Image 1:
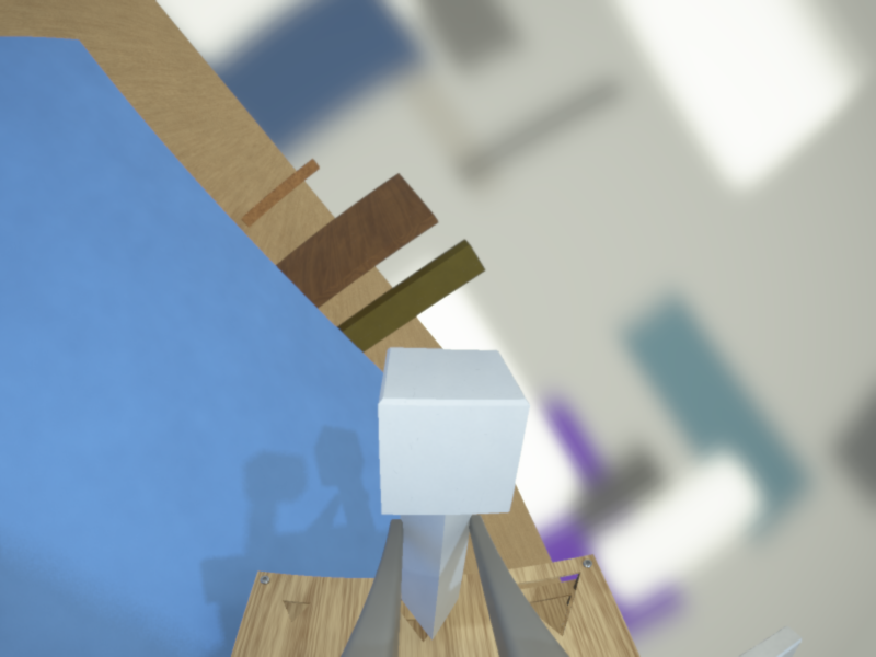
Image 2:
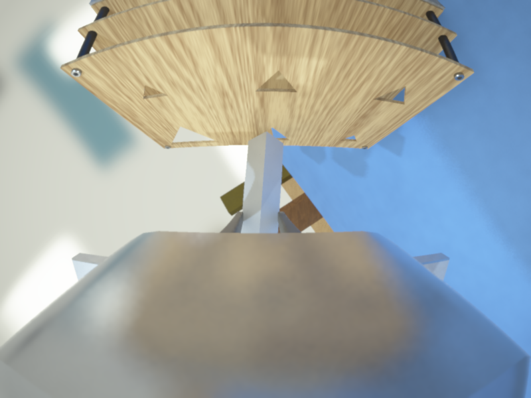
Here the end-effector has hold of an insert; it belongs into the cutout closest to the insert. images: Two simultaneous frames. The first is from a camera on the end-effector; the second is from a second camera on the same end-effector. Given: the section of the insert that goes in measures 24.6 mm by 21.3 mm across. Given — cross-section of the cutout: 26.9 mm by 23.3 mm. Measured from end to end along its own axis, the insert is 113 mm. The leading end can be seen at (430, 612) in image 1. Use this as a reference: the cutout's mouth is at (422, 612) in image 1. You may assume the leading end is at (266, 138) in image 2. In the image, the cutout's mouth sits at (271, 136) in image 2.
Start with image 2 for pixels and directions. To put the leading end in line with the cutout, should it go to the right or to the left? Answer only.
Right
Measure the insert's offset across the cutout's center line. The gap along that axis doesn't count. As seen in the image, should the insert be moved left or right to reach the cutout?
Right
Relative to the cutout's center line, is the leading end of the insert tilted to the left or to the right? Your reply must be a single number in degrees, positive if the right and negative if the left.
4
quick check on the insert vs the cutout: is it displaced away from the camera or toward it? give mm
toward the camera, 2 mm
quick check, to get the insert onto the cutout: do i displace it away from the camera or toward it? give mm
away from the camera, 2 mm
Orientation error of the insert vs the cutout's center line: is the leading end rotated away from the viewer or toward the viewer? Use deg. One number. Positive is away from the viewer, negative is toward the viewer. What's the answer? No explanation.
-1
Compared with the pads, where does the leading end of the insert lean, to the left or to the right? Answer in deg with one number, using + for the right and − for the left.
4
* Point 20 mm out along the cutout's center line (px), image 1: (419, 589)
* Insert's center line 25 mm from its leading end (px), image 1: (433, 581)
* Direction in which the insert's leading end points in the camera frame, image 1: [-0.04, 0.95, 0.30]
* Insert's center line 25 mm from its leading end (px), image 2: (263, 175)
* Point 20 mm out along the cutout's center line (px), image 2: (271, 164)
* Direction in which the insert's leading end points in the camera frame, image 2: [0.07, -0.99, 0.07]
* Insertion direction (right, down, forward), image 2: [0.00, -1.00, 0.09]
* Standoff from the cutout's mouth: 3 mm
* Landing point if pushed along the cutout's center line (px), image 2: (266, 135)
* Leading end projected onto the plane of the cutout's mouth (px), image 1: (430, 615)
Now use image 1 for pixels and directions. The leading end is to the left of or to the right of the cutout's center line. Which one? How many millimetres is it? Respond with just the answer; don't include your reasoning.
4 mm right
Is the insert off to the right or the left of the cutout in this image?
The right
